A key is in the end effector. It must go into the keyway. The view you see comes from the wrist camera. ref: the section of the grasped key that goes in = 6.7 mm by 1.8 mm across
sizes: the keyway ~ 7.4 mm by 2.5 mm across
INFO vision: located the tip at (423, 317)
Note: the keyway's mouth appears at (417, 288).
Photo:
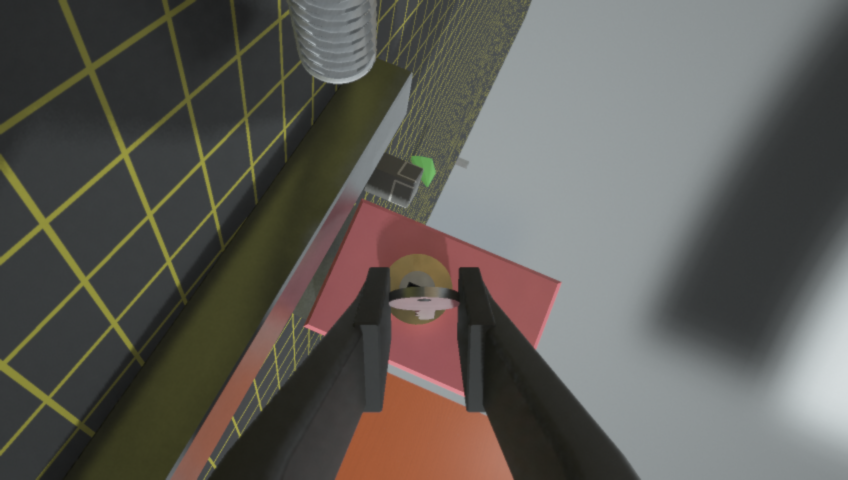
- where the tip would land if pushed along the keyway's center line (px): (423, 316)
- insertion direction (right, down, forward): [0.00, 0.15, 0.99]
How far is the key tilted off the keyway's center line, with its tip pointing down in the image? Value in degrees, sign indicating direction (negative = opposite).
10
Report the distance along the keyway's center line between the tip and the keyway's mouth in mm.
Hard to tell when looking along the axis: probably 0 to 15 mm. A look from the side would settle it.
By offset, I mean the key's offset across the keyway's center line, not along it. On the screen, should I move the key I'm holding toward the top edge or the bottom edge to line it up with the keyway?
top
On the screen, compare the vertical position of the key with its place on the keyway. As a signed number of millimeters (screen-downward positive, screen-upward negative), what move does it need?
-9.8 mm
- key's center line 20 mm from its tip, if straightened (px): (423, 317)
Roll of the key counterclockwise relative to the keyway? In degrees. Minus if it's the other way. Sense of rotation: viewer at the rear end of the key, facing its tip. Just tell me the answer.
23
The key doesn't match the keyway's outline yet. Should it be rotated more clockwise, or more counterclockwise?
It should be rotated more clockwise.
